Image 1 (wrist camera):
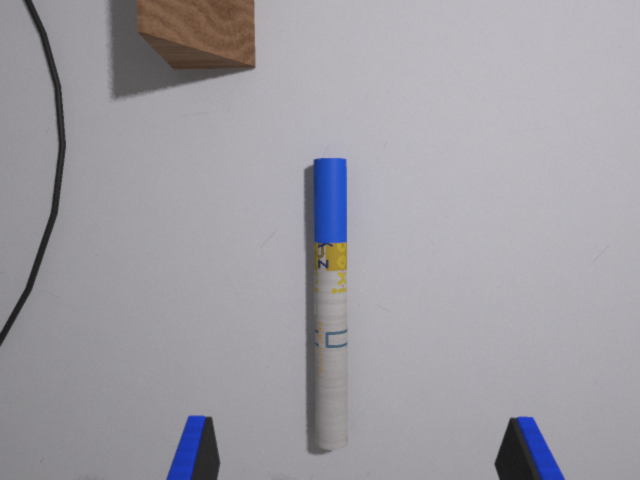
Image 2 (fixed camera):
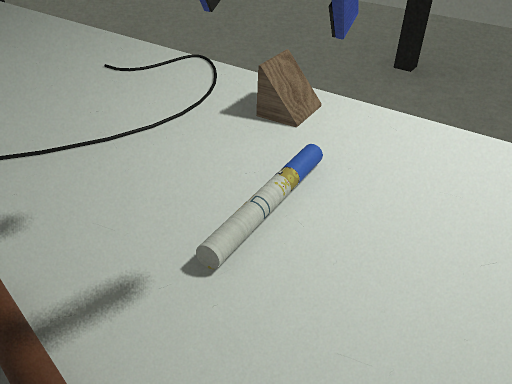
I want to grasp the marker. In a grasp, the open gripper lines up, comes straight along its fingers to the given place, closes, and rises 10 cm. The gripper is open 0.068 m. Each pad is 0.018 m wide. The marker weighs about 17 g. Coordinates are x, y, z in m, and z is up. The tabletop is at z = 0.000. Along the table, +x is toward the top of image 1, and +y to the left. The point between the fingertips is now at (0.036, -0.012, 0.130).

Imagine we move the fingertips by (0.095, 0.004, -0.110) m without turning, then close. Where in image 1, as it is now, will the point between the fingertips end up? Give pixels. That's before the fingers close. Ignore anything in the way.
(331, 127)

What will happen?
The fingers miss it, and close on air.

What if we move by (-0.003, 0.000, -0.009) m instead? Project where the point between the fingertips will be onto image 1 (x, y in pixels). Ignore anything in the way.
(355, 437)

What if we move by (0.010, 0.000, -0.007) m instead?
(357, 390)

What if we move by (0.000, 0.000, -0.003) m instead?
(357, 434)

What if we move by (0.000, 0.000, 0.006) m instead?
(361, 453)

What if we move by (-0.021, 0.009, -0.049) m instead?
(321, 433)

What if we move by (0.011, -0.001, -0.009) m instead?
(362, 381)
